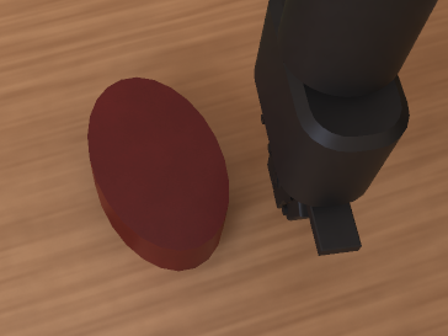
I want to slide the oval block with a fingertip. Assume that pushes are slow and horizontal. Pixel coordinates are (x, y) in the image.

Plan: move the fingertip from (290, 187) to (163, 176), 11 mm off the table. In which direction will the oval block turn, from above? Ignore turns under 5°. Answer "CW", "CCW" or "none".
none
